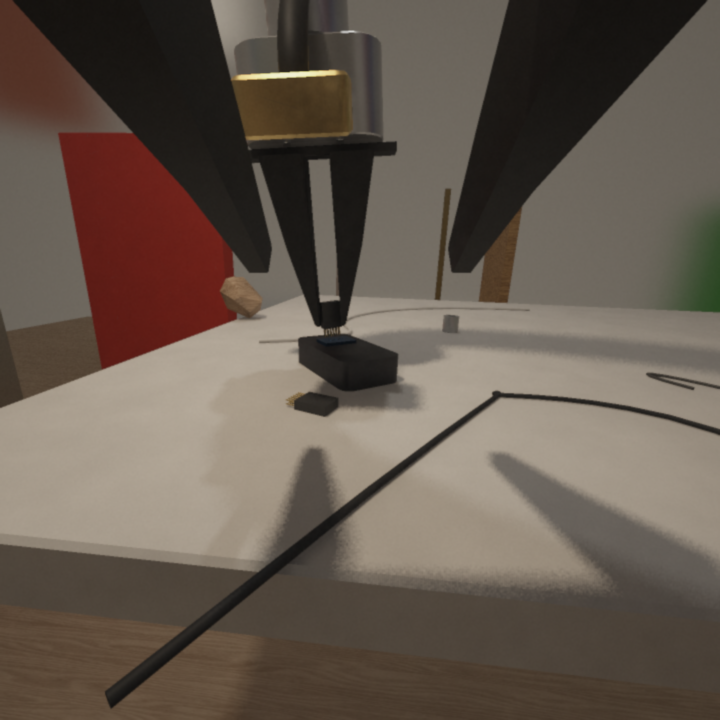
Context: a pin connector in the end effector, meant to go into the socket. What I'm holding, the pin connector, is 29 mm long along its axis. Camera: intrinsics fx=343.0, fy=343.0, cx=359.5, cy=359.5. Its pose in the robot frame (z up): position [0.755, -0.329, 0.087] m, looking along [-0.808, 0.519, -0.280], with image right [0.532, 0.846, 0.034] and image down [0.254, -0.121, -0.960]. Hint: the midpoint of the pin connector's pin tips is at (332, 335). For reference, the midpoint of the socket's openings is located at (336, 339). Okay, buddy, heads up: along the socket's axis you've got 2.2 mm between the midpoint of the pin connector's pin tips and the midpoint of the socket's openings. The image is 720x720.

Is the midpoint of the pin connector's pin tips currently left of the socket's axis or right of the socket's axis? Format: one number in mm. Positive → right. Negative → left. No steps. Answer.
-3.4
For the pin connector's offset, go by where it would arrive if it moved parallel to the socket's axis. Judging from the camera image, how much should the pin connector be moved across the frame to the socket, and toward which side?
3.4 mm toward the right
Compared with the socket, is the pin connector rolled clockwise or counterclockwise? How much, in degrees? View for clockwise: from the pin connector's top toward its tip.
Unclear from this view: probably between 24° clockwise and 5° counterclockwise. I'd look again from closer, or from another side.
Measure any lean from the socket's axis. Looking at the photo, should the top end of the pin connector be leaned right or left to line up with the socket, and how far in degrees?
Right, 5°
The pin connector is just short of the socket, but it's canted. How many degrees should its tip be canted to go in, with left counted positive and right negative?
+5°
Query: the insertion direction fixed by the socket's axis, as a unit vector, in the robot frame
[0.00, 0.00, -1.00]
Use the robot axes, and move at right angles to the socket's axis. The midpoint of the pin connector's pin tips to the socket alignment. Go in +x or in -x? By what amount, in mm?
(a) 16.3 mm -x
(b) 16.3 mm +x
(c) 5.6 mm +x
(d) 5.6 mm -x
c
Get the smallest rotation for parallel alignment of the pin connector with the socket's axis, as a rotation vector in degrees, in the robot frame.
[-6, -1, 0]
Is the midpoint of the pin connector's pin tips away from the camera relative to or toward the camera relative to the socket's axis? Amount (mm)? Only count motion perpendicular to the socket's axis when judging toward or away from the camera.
Can't tell exactly from this view: probably between 2.0 mm away and 17.0 mm away. I'd look again from closer, or from another side.
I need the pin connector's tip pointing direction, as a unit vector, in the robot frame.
[-0.01, 0.10, -0.99]
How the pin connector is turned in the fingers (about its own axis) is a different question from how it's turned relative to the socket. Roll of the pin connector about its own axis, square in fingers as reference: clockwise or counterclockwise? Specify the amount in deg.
Can't tell exactly from this view: probably between 11° counterclockwise and 40° counterclockwise. I'd look again from closer, or from another side.
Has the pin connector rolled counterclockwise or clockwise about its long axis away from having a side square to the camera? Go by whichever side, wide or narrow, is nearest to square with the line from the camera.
Counterclockwise
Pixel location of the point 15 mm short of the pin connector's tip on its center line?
(330, 317)
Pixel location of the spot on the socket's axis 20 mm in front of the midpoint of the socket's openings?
(336, 315)
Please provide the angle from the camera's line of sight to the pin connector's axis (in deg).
75
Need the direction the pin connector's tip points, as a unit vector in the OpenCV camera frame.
[0.05, 0.94, 0.34]
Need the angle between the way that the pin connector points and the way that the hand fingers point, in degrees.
0
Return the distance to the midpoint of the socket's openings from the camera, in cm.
28.4 cm
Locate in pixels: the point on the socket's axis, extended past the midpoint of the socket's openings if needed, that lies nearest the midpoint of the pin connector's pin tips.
(336, 336)
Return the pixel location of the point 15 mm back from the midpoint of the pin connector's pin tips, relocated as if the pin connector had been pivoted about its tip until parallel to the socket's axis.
(332, 317)
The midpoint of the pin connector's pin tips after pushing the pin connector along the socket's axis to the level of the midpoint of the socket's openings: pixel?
(332, 338)
